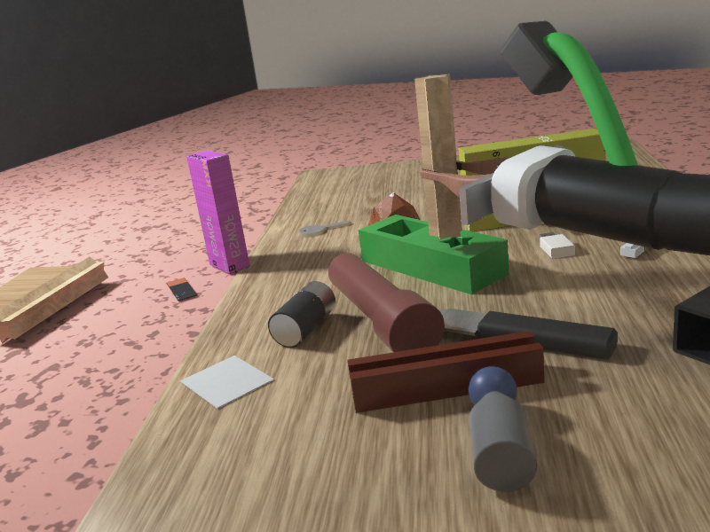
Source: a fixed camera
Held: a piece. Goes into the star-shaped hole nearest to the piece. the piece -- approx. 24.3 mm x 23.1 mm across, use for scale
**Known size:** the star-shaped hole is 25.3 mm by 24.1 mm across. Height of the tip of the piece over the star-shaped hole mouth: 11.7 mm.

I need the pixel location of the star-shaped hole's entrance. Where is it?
(458, 241)
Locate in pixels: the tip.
(447, 234)
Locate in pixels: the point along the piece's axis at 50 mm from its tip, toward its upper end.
(441, 166)
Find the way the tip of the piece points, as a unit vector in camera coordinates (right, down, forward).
[0.12, 0.94, 0.32]
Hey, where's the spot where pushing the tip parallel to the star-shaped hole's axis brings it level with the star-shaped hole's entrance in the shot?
(448, 249)
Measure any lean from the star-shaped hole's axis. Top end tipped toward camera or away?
away
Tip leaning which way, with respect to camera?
Toward the camera.
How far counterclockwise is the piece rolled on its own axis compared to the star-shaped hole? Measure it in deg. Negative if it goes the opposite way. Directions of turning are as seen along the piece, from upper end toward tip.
0
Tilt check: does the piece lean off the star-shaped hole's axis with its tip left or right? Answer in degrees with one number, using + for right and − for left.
0
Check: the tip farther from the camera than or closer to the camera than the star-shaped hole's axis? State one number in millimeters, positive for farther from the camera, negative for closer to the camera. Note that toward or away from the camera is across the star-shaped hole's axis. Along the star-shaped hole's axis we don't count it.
-15.6
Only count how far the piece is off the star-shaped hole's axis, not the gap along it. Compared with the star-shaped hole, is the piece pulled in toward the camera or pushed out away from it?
Pulled in
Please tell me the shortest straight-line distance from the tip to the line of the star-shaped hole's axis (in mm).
17.4 mm
